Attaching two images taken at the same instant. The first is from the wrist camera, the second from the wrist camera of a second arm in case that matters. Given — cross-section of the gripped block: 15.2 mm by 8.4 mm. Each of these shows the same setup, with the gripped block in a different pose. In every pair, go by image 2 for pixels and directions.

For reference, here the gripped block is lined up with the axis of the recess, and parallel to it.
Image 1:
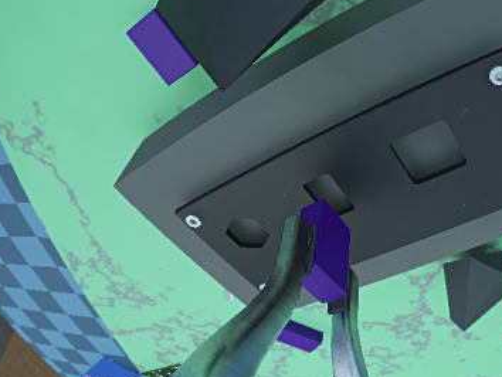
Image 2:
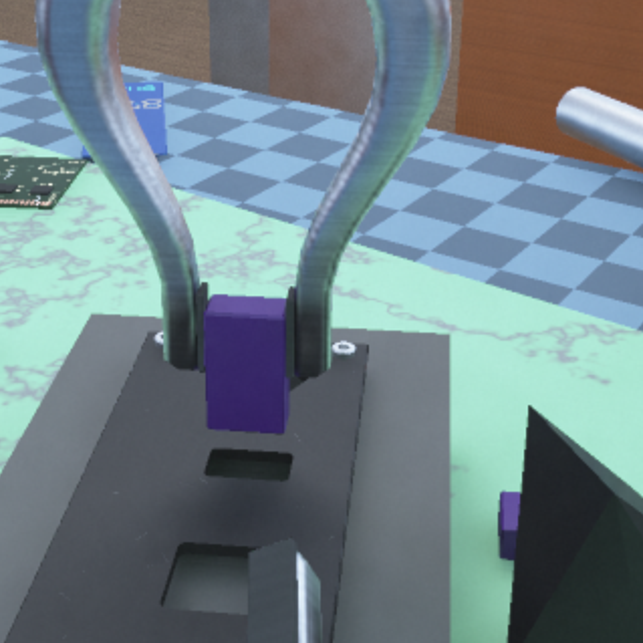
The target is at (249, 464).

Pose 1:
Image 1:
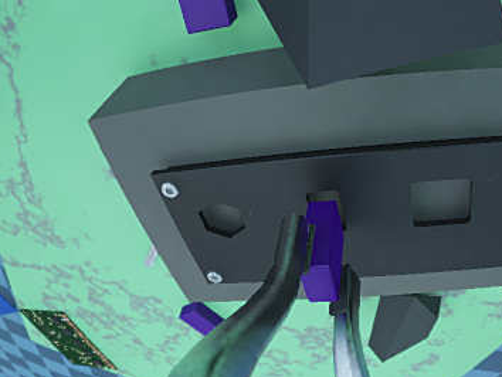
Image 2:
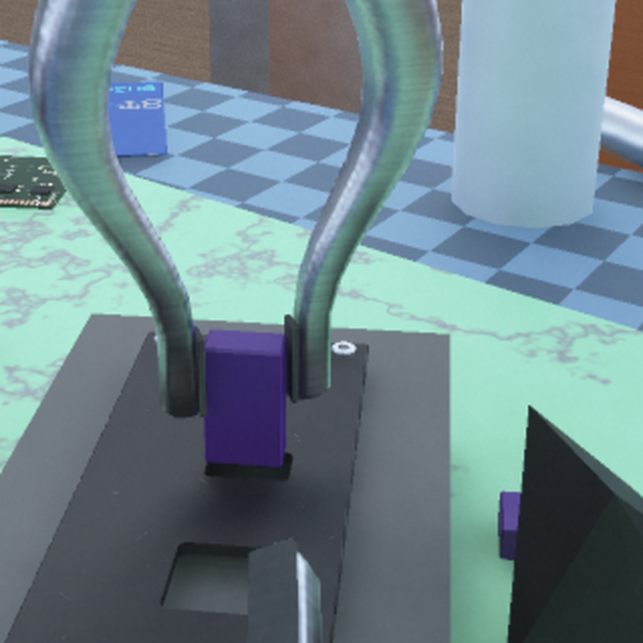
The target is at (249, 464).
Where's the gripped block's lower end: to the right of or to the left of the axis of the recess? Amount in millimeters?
Left, 0.6 mm
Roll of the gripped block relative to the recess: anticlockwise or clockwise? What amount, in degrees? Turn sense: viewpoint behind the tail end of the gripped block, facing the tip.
0 degrees
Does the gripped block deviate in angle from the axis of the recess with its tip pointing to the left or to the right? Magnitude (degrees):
0 degrees
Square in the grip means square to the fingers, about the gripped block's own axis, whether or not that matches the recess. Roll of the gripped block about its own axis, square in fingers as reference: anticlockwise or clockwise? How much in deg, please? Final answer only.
Clockwise, 23 degrees
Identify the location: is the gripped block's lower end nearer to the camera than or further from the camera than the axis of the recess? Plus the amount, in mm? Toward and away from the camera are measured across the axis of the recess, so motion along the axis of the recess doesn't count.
Nearer, 0.1 mm
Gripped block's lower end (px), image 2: (245, 454)
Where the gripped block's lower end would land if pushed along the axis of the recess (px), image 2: (246, 464)

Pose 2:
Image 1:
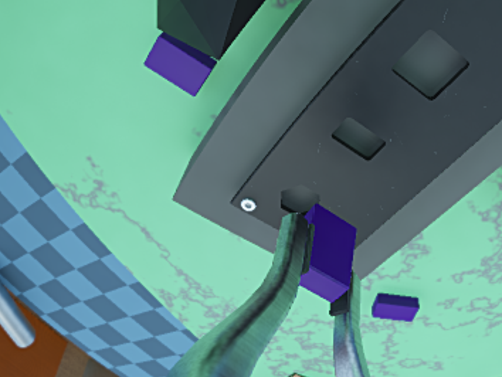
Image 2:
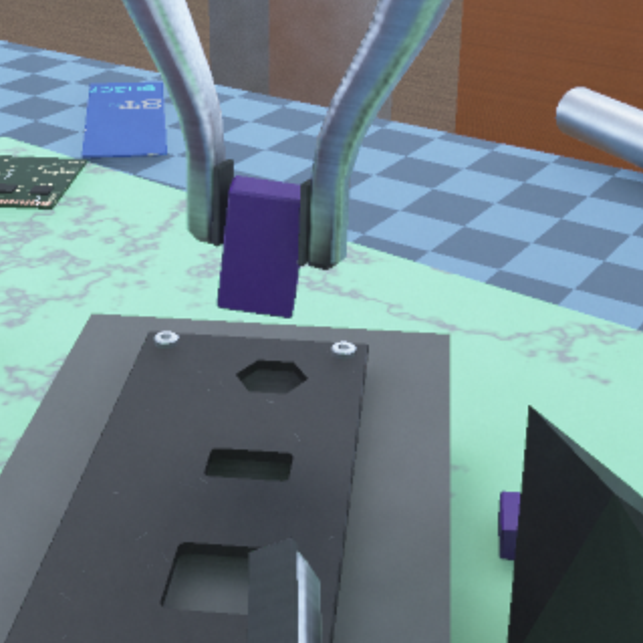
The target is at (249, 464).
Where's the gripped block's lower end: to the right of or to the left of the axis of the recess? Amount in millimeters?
Right, 1.7 mm
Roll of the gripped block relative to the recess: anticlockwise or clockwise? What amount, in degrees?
Anticlockwise, 2 degrees
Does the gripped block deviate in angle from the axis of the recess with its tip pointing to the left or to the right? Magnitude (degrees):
Left, 7 degrees
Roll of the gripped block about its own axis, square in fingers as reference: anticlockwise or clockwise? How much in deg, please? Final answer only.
Anticlockwise, 23 degrees
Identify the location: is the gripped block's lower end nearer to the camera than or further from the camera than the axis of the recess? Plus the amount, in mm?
Further, 14.9 mm
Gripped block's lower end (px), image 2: (256, 305)
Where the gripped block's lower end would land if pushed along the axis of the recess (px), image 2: (257, 423)

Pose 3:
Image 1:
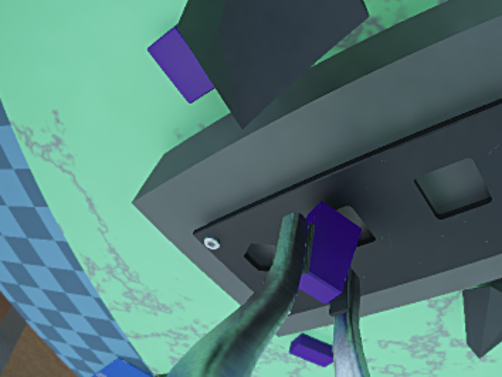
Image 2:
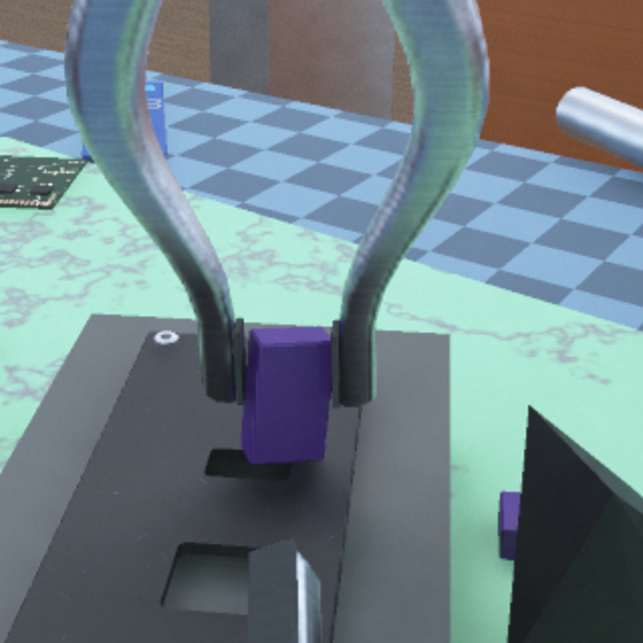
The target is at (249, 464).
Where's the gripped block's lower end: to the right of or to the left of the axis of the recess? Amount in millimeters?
Right, 6.5 mm
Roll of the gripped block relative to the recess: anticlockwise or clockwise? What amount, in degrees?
Anticlockwise, 23 degrees
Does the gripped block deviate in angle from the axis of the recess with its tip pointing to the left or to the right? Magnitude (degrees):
Left, 5 degrees
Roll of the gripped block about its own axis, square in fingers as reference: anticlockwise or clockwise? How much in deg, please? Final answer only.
Anticlockwise, 24 degrees
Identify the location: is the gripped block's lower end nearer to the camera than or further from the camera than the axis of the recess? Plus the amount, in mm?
Further, 0.3 mm
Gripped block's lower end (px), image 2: (281, 453)
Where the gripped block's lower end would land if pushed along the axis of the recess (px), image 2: (281, 463)
